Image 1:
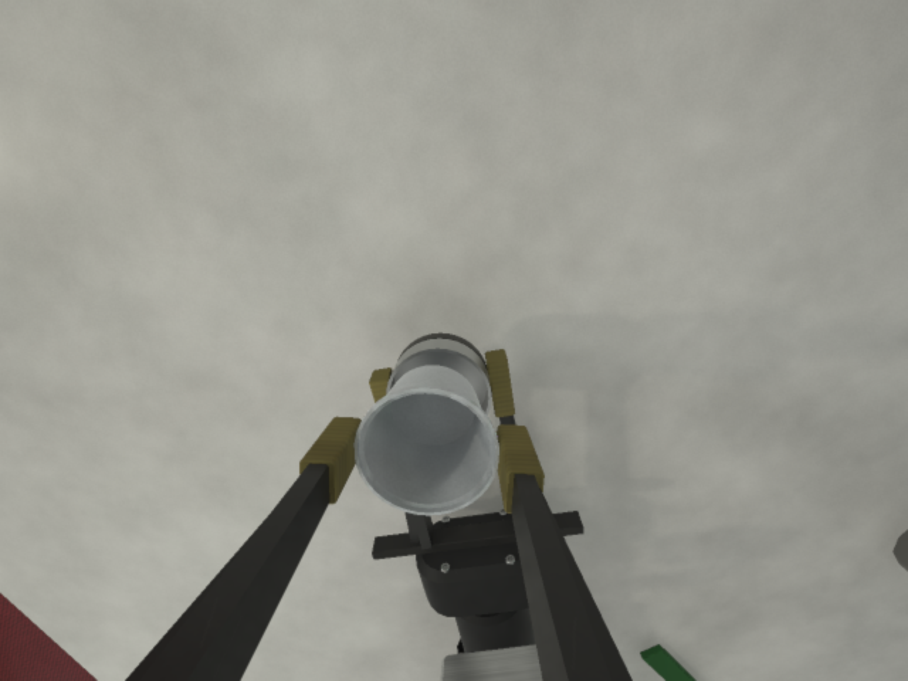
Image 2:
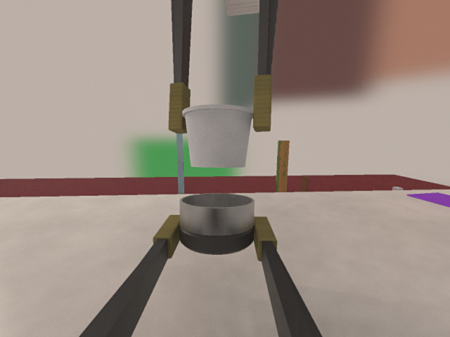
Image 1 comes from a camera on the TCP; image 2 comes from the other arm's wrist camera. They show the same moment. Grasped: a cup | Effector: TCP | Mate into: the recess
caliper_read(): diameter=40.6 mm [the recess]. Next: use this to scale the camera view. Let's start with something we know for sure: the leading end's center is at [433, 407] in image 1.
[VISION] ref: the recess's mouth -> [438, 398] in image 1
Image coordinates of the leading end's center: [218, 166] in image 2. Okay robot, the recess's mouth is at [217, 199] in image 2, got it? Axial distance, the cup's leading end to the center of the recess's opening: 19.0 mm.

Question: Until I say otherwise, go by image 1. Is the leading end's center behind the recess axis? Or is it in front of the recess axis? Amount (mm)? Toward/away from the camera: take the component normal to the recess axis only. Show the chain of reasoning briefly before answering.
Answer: Image 1: leading end at [433, 407], recess at [438, 398]
Image 2: leading end at [218, 166], recess at [217, 199]
Let g be the gap along the axis, d the offset away from image 1's camera, and s the offset to the right in image 1
s ≈ -1.6 mm
In image 1 it looks 3.3 mm out along the axis: 0.42 g + 0.91 d + 0.01 s = 3.3
In image 2 it looks 19.7 mm out along the axis: 0.98 g - 0.18 d - 0.07 s = 19.7
Solving: g = 19.0 mm, d = -5.1 mm
So: in front, 5.1 mm
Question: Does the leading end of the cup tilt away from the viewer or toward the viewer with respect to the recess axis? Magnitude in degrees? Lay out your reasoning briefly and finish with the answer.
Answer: If it were straight, the cup would be seen about 26° from end-on
It's seen about 26° from end-on
Its rear end leans 26 - 26 = 0°
So: 0°
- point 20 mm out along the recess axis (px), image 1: [435, 421]
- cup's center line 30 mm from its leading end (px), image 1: [426, 452]
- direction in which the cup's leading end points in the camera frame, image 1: [0.03, -0.31, 0.95]
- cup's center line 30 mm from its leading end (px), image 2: [218, 116]
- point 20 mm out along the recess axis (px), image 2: [217, 165]
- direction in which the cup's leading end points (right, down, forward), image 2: [-0.01, 1.00, 0.07]
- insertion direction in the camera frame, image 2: [-0.01, 1.00, 0.07]
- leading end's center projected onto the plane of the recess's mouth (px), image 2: [217, 197]
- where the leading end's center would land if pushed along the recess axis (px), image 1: [436, 386]
